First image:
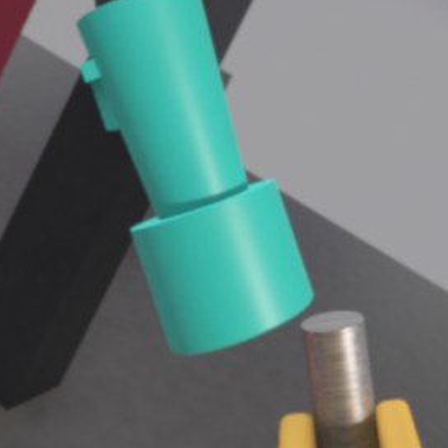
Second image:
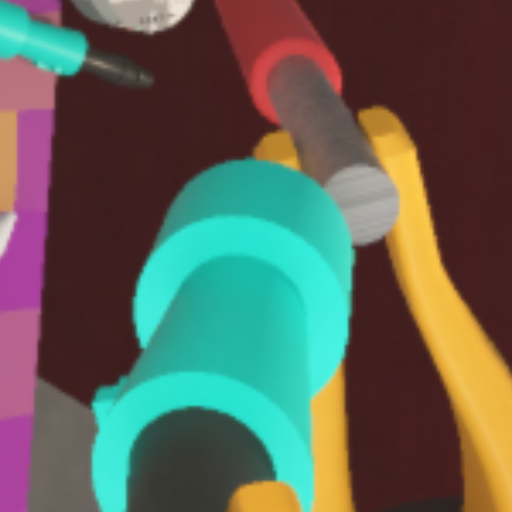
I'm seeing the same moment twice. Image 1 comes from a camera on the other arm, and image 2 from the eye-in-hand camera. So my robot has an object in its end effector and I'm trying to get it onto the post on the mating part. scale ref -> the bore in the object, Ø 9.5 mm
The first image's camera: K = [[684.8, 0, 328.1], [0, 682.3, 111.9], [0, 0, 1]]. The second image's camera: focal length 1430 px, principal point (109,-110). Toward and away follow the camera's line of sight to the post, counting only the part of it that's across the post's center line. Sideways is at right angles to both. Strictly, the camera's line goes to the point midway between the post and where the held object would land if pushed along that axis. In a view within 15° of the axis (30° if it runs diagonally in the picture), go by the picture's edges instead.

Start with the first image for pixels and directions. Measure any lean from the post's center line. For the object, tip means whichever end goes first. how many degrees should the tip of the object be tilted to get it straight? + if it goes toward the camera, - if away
-2°

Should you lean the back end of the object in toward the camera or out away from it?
toward

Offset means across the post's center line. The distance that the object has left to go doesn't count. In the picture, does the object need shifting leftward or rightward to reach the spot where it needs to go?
It needs shifting rightward.

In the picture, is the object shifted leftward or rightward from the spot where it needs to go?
It's shifted leftward.

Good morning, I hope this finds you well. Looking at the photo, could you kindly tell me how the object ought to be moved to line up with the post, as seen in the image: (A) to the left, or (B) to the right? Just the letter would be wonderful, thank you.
B

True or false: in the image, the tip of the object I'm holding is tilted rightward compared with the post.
True
